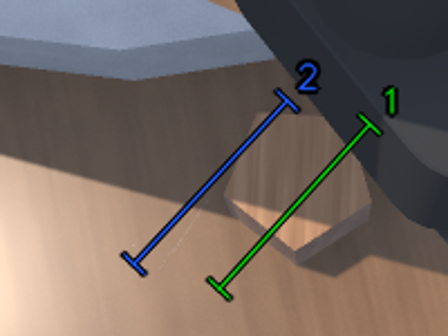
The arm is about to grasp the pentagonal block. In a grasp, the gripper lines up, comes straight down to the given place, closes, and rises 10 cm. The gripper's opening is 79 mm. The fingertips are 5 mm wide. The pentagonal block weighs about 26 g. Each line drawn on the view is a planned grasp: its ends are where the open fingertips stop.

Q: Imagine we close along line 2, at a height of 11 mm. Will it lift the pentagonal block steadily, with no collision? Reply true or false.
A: false
